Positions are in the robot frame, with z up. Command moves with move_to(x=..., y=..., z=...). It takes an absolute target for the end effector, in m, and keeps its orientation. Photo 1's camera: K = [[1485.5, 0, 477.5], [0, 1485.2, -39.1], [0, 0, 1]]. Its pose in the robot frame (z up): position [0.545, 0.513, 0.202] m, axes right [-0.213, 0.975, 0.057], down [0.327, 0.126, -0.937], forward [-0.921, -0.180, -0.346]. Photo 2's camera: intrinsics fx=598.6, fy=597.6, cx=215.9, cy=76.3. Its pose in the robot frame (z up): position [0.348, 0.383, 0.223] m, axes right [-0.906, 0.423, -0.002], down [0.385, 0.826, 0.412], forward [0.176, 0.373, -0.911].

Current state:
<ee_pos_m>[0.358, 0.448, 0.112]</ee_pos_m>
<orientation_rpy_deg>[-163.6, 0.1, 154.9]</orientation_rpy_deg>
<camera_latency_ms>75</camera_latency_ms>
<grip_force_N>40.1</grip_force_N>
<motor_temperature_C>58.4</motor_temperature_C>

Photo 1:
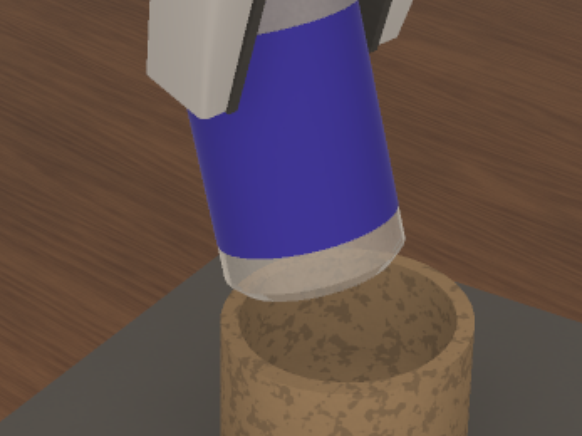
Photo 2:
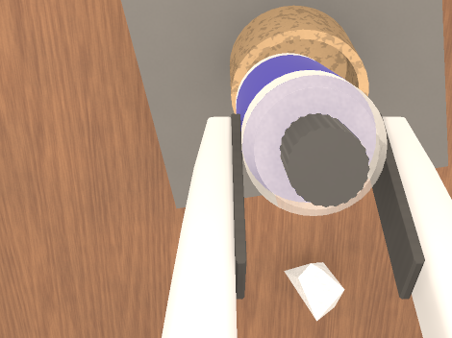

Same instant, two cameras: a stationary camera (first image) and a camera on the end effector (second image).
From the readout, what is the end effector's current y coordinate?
0.448
